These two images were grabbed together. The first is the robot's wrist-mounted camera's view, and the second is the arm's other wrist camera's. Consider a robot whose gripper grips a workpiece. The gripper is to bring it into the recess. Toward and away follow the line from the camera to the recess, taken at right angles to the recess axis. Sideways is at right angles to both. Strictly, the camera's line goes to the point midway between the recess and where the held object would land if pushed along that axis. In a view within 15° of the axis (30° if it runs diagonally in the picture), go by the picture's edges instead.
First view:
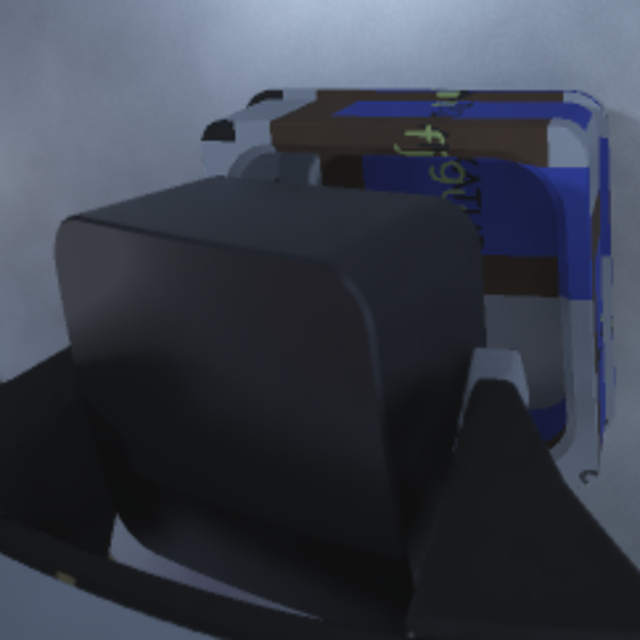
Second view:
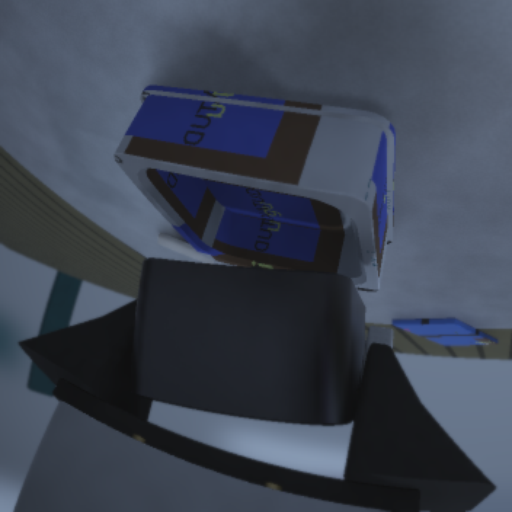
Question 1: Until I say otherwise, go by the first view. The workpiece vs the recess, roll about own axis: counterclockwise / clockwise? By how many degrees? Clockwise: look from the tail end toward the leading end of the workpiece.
0.0°
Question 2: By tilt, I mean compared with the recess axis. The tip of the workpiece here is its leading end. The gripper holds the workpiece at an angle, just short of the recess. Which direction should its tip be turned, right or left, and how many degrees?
Left, 9.7 degrees
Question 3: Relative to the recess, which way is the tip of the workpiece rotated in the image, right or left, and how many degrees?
Right, 9.7 degrees
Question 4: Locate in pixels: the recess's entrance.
(394,320)
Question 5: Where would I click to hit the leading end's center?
(334,349)
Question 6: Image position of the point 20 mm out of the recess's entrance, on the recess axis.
(357,374)
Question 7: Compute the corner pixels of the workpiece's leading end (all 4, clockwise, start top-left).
(194,174), (477,201), (499,515), (236,452)
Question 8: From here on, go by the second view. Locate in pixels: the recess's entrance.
(258,238)
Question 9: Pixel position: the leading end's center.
(264,289)
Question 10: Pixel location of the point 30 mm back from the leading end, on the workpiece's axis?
(260,389)
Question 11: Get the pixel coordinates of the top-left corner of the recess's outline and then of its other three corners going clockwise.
(131,167), (345,207), (363,286), (210,255)
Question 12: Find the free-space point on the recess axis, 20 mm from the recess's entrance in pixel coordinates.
(241,298)
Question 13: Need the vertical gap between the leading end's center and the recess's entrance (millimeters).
15 mm
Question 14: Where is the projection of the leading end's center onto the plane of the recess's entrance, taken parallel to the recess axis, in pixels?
(276,243)
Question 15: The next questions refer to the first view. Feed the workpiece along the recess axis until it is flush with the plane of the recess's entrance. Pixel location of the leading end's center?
(364,311)
